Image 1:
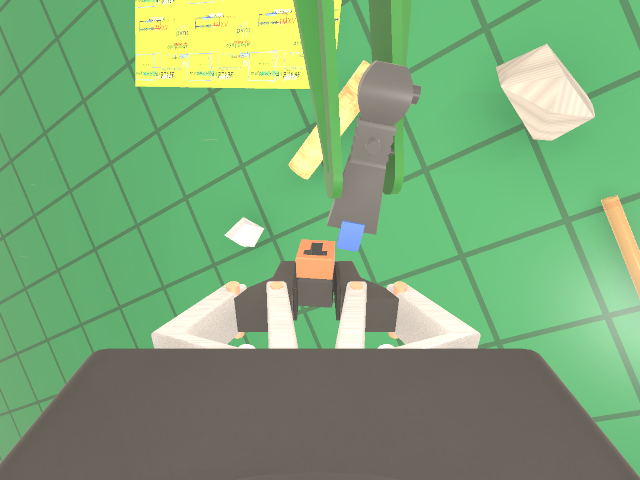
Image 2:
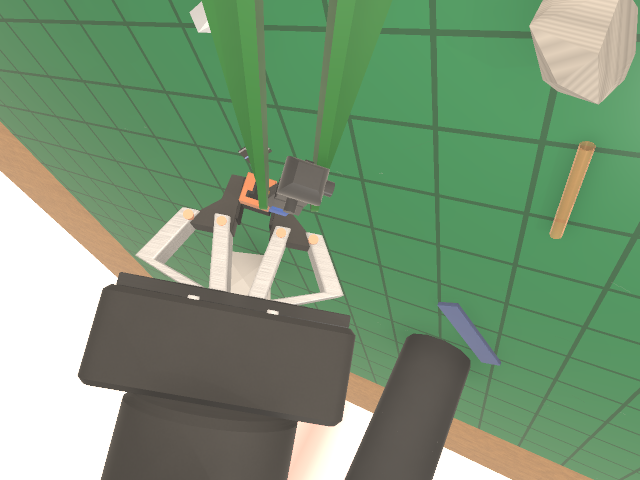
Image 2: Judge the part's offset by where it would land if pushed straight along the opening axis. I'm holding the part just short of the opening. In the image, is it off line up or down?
down
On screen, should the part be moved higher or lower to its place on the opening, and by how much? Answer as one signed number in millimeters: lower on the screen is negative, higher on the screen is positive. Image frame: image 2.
+7.8 mm
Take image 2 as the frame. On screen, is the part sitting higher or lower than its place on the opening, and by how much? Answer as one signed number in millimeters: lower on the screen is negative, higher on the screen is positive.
-7.8 mm
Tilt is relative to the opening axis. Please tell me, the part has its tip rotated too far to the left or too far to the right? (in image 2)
Too far to the left.
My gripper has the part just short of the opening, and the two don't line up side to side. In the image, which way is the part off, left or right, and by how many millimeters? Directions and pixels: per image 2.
Right, 9.5 mm
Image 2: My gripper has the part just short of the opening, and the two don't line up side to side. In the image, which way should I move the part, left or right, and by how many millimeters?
Left, 9.5 mm
